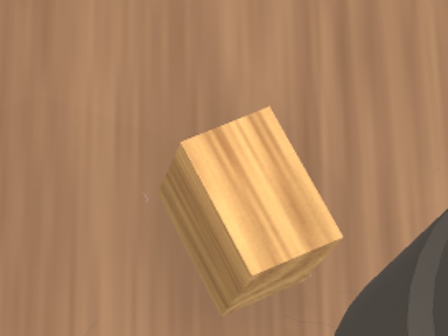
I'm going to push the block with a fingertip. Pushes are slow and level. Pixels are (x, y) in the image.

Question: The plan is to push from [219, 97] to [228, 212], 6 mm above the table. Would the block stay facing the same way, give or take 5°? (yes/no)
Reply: yes
